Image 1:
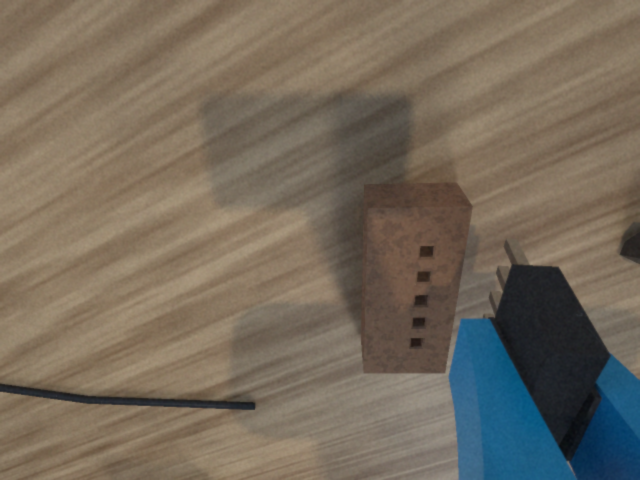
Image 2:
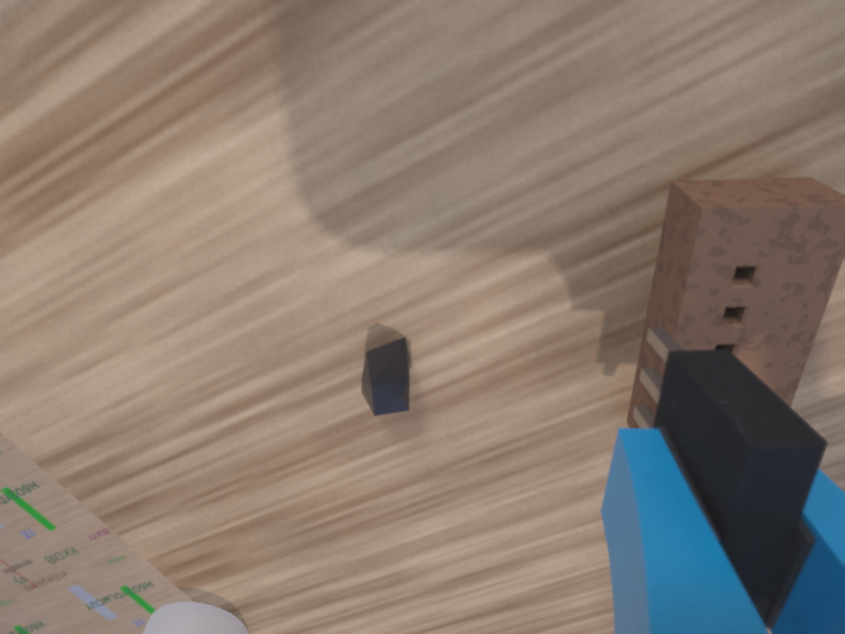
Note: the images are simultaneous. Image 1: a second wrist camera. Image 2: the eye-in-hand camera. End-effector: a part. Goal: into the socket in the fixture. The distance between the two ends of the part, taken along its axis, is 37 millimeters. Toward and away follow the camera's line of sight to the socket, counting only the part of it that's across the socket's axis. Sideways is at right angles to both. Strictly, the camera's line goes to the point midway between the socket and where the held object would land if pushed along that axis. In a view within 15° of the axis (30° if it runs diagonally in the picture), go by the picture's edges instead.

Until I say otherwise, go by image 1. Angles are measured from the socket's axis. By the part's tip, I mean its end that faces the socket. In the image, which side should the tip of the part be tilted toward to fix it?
Left
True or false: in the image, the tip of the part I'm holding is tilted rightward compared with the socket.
True
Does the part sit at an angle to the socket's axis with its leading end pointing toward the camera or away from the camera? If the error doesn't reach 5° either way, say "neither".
neither
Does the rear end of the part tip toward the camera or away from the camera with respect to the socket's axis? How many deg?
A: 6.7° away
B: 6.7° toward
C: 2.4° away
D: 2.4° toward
C
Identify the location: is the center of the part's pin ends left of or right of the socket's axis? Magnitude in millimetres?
Right, 18.2 mm
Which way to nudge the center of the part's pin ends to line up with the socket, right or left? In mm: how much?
Left, 18.2 mm
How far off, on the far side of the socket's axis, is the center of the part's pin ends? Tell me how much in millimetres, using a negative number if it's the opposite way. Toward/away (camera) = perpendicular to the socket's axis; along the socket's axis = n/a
-0.3
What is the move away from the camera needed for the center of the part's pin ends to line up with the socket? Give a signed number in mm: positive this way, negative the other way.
0.3
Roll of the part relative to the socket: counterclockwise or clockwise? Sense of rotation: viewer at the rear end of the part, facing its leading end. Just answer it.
Clockwise
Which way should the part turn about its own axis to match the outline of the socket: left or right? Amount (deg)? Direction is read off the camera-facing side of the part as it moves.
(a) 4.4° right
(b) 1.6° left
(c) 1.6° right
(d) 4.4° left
b
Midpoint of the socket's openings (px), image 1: (421, 301)
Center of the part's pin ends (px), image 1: (494, 294)
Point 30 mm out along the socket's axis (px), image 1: (446, 387)
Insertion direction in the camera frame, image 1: [0.03, -0.50, 0.86]
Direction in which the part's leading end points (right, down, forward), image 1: [0.10, -0.57, 0.82]
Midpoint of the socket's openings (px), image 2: (724, 353)
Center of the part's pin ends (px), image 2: (640, 410)
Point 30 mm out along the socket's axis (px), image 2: (811, 470)
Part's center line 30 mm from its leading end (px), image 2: (722, 534)
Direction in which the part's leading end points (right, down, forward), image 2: [-0.04, -0.43, 0.90]
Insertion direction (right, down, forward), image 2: [0.03, -0.50, 0.86]
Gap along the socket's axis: 7.1 mm
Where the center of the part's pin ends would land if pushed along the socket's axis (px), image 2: (629, 387)
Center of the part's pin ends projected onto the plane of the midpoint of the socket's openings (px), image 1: (485, 278)
